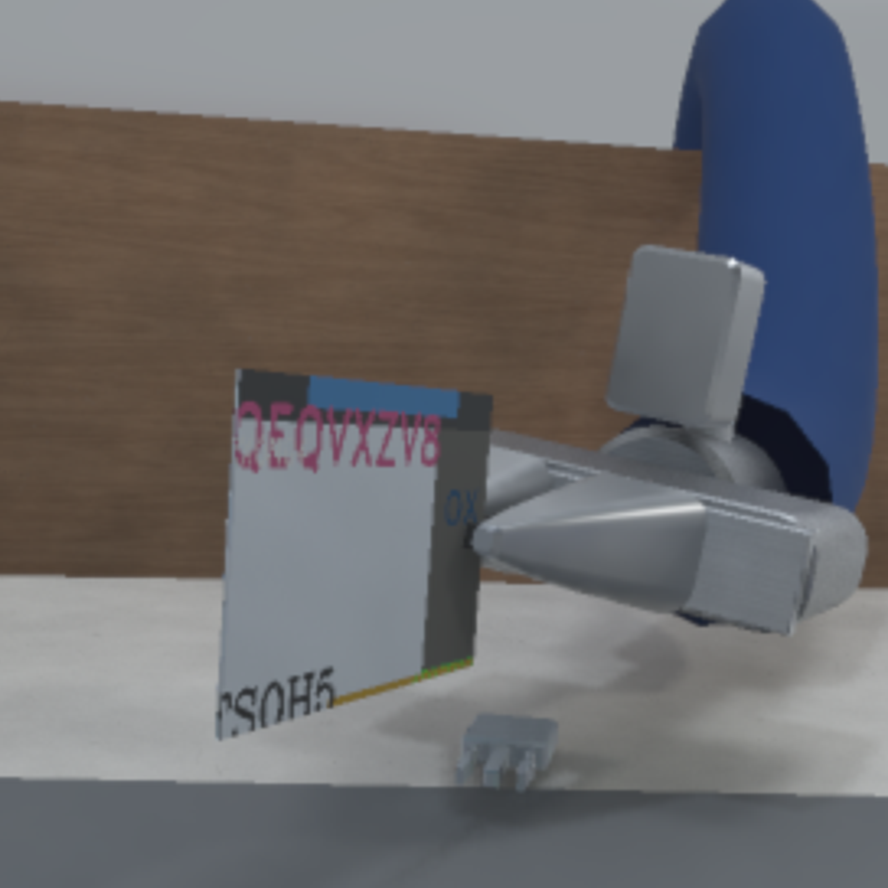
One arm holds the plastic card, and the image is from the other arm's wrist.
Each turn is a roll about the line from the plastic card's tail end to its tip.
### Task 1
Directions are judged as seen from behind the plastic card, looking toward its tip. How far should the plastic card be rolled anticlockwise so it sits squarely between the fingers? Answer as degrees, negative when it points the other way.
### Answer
7.5
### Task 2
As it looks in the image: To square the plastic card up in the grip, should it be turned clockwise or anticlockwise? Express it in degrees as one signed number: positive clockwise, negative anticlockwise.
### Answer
7.5
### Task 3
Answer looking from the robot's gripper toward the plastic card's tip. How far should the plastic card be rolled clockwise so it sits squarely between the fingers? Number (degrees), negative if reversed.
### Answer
-7.5
